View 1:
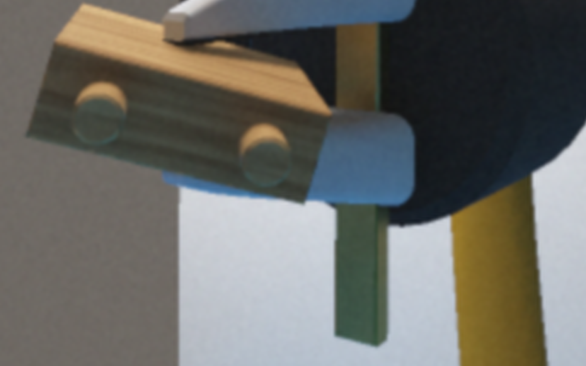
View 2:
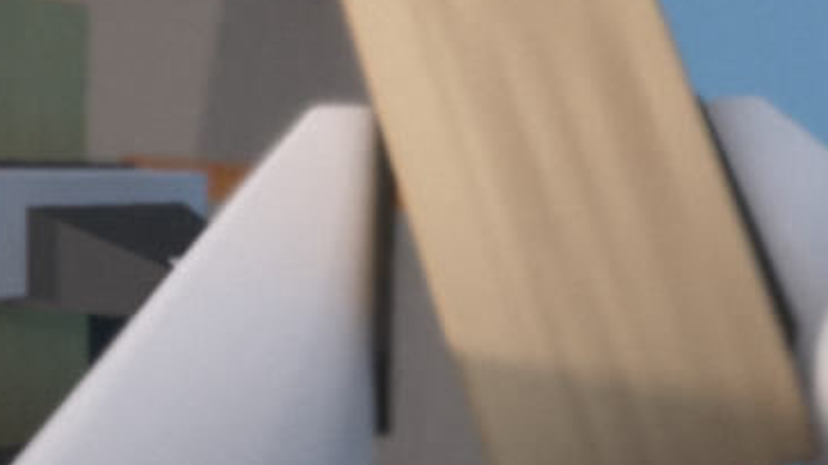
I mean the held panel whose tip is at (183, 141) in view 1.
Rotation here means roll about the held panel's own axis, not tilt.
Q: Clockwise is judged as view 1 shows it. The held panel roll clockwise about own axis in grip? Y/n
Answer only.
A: Yes
